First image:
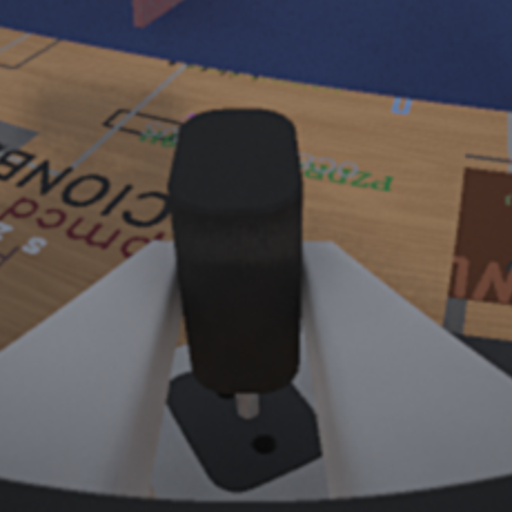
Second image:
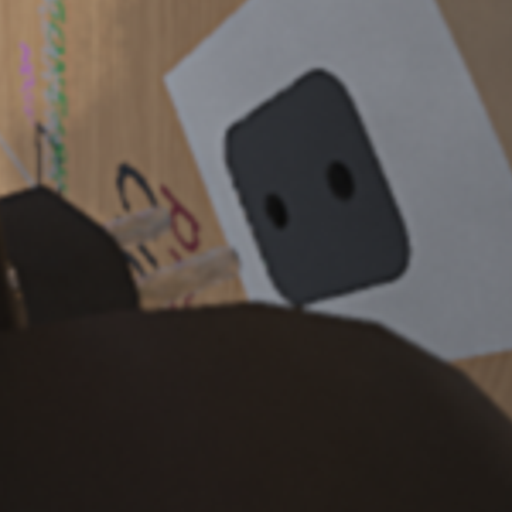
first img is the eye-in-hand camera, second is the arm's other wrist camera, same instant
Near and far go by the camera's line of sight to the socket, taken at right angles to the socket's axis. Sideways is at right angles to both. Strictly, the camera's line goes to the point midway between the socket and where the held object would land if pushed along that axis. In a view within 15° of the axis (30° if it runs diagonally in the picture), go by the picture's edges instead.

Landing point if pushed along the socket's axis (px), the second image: (312, 193)
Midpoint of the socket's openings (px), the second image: (306, 197)

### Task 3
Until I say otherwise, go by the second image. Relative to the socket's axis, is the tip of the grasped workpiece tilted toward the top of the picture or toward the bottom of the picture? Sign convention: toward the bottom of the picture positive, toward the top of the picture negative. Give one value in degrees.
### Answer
0

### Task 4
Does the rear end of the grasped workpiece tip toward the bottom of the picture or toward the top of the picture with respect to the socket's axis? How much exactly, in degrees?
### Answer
0°
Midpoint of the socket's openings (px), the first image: (244, 416)
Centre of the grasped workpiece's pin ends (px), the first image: (248, 378)
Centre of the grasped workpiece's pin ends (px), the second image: (197, 238)
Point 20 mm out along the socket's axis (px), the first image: (243, 370)

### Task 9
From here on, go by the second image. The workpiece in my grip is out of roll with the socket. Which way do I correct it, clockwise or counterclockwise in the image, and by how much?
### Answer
Counterclockwise, by 28°.

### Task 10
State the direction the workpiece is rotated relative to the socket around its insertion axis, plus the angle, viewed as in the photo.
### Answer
clockwise, 28°
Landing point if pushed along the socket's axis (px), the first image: (249, 422)
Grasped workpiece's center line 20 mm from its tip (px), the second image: (59, 286)
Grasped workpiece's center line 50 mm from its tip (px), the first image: (238, 202)
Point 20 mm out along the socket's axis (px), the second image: (188, 243)

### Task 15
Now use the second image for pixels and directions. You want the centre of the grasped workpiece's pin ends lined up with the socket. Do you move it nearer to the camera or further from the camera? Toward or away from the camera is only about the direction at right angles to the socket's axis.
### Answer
Further

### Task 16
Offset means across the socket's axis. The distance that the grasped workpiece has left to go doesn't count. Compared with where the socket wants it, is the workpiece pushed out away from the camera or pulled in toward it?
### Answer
Pulled in

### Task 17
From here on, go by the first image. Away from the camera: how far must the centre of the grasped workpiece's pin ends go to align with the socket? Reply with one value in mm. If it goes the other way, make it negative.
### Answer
1.8

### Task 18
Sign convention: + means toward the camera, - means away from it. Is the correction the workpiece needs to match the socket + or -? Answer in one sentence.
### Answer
The correction is -.
